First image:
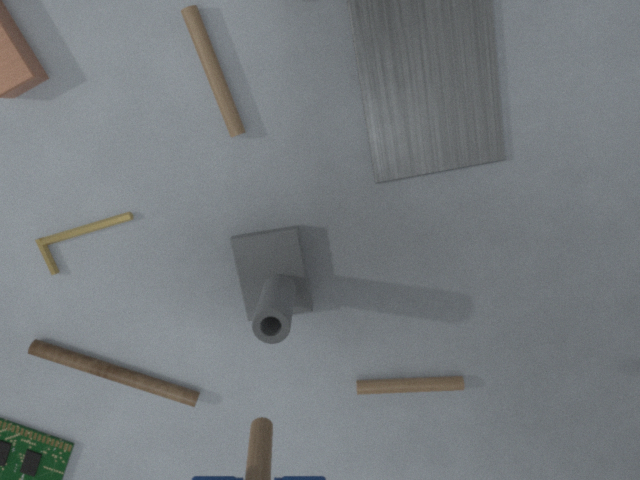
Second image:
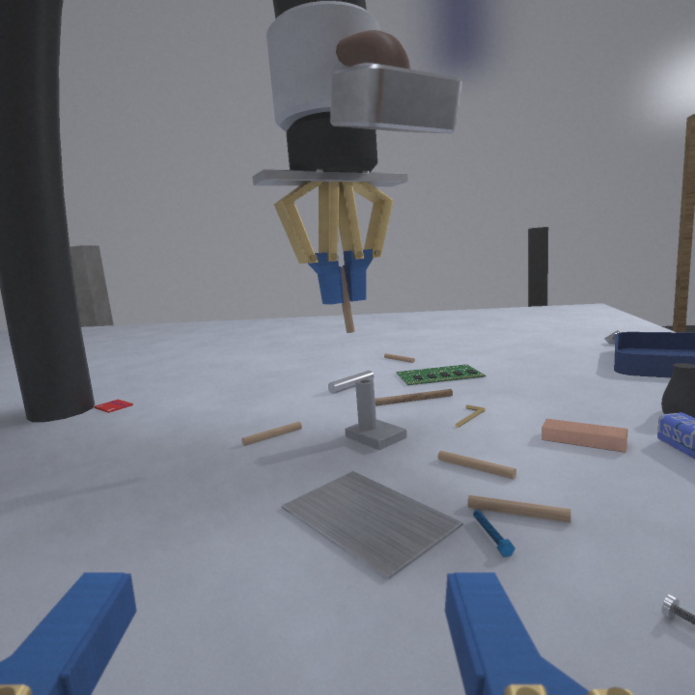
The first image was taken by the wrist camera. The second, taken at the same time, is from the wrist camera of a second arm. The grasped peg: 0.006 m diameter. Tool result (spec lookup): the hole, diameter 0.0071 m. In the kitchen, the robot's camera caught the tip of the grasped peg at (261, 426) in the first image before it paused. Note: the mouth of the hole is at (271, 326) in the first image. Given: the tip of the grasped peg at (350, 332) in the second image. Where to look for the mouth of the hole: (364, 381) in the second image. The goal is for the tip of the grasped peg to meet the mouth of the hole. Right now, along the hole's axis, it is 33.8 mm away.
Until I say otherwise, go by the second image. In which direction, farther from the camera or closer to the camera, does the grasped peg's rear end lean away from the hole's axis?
farther
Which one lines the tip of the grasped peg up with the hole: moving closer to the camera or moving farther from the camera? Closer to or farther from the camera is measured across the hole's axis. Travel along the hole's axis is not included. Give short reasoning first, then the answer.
The second image: tip at (350, 332), hole at (364, 381)
The first image: tip at (261, 426), hole at (271, 326)
Let g be the gap along the axis, d the offset away from the second image's camera, and s the offset to the right in the second image
s ≈ -7.0 mm
In the second image it looks 35.4 mm out along the axis: 0.96 g + 0.27 d = 35.4
In the first image it looks 26.1 mm out along the axis: 0.45 g + 0.85 d - 0.27 s = 26.1
Solving: g = 33.9 mm, d = 10.5 mm
So: closer
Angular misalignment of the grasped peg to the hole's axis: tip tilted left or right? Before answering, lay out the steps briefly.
Tip at (350, 332)
30 mm back along its center line: (343, 290)
If it were straight, that would be at (347, 289)
The difference has a component of 3.9 px left
At about 1.43 px/mm, that's 3.9 / 1.43 = 2.7 mm
Its rear end leans asin(2.7 / 30) = 5° that way, so its tip points right
So: right
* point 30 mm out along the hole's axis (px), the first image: (259, 376)
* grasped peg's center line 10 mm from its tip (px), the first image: (259, 454)
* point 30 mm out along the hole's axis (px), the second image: (361, 339)
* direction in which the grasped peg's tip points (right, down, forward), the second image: [0.17, 0.97, 0.16]
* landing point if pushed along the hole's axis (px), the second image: (354, 378)
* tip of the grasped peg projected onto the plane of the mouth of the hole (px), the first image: (273, 361)
